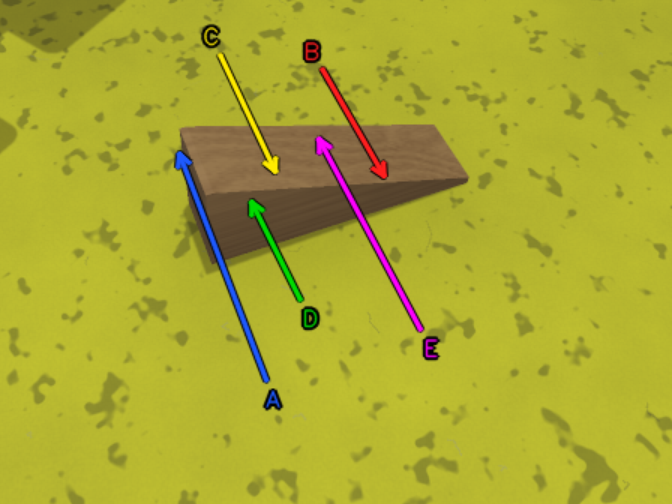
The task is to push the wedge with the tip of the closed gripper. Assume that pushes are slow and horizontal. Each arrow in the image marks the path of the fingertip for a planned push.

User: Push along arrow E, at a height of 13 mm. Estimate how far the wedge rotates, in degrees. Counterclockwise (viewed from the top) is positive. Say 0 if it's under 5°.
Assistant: 34
